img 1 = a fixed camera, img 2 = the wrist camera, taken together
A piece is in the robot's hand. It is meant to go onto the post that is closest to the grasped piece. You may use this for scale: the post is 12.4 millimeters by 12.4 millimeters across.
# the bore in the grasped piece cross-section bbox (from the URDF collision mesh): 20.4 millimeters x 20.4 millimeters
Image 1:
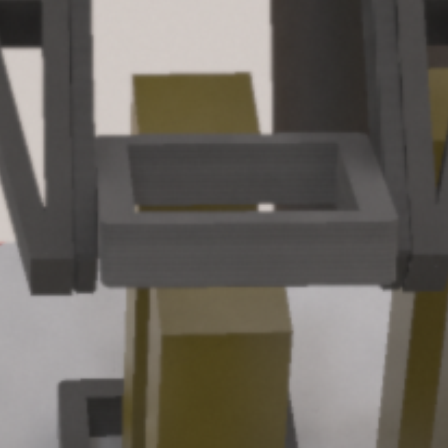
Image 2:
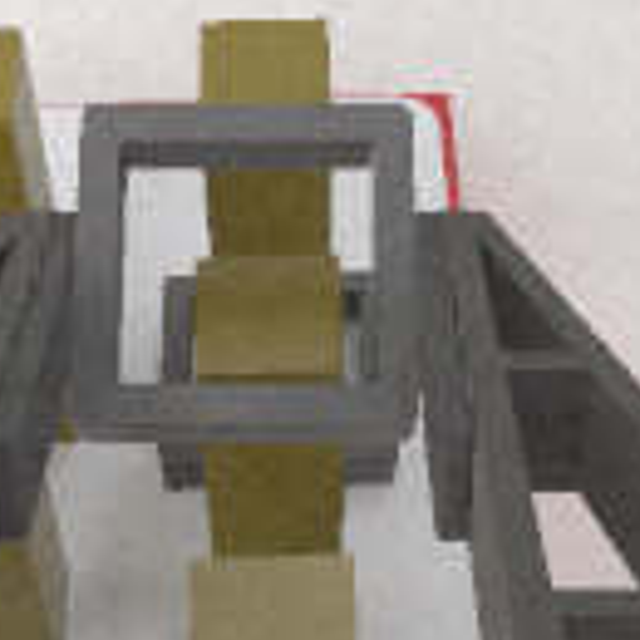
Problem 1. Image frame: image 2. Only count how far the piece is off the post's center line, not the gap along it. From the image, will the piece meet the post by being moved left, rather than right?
No
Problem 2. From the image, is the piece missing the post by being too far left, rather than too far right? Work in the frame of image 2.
Yes
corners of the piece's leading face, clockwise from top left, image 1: (92, 195), (364, 192), (397, 286), (100, 289)
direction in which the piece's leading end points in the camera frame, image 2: [0.00, 0.33, 0.94]
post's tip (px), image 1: (221, 291)
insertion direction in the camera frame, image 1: [-0.04, 0.74, 0.67]
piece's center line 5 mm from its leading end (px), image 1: (239, 188)
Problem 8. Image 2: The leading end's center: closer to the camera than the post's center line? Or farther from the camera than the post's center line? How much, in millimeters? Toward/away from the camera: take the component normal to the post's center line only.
closer, 1.1 mm
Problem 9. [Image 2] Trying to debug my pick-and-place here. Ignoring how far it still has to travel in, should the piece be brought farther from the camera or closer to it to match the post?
Farther
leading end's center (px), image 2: (248, 285)
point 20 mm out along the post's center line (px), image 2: (260, 151)
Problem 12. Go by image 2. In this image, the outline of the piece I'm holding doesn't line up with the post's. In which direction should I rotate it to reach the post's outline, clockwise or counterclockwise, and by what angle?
Counterclockwise, 2°.
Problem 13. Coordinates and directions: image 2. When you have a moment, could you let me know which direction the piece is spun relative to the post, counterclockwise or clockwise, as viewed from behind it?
Clockwise
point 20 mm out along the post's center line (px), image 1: (230, 120)
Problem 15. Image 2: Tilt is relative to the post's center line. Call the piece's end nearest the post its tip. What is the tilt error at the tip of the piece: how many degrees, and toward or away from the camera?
19° away from the camera
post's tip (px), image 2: (268, 313)
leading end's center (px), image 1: (238, 239)
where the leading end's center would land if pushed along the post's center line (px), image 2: (250, 324)
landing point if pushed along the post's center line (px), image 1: (236, 283)
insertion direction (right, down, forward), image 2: [0.01, 0.62, 0.79]
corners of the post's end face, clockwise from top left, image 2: (195, 258), (339, 254), (344, 370), (193, 375)
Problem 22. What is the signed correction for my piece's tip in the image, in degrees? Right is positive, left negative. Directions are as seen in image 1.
-2°
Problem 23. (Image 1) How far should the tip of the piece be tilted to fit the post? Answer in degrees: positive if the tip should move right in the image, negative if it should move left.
-2°
